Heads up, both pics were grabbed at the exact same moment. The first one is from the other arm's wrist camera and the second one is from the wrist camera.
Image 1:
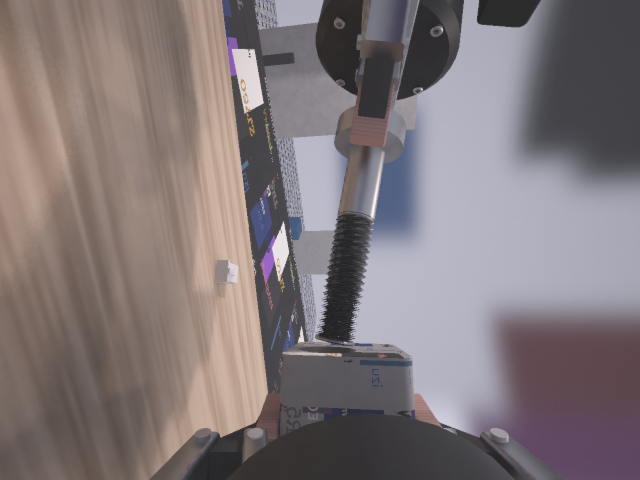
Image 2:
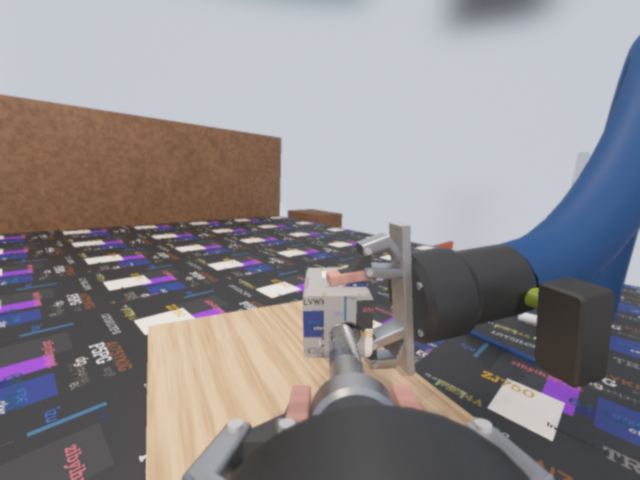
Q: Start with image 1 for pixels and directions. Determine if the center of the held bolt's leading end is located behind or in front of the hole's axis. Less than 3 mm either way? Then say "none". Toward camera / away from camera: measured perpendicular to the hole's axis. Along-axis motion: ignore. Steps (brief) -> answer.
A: Image 1: tip at (334, 342), hole at (327, 349)
Image 2: tip at (341, 335), hole at (348, 336)
Let g be the gap along the axis, d the offset away from image 1's camera, and s the offset to the right in image 1
s ≈ 2.4 mm
In image 1 it looks 2.7 mm out along the axis: 0.99 g + 0.11 d = 2.7
In image 2 it looks -4.0 mm across the axis (right is positive): -0.99 d + 0.13 s = -4.0
Solving: g = 2.2 mm, d = 4.4 mm
Answer: behind
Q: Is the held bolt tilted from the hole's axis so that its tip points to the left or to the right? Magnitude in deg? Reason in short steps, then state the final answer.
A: Tip at (334, 342)
50 mm back along its center line: (355, 218)
If it were straight, that would be at (335, 215)
The difference has a component of 20.4 px to the right
At about 2.41 px/mm, that's 20.4 / 2.41 = 8.5 mm
Its rear end leans asin(8.5 / 50) = 10° that way, so its tip points to the left
Answer: left, 10 deg
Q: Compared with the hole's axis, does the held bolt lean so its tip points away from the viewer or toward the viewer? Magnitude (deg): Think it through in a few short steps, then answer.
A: If it were straight, the held bolt would be seen about 85° from end-on
It's seen about 86° from end-on
Its rear end leans 86 - 85 = 1° away from the viewer, so its tip points toward the viewer
Answer: toward, 1 deg
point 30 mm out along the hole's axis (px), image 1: (328, 267)
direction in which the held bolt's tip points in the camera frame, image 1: [-0.19, 0.95, -0.23]
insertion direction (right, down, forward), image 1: [-0.02, 0.97, -0.23]
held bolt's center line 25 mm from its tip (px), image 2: (343, 351)
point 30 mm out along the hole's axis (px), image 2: (353, 365)
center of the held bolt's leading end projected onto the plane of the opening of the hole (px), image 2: (340, 333)
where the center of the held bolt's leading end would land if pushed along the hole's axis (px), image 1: (334, 348)
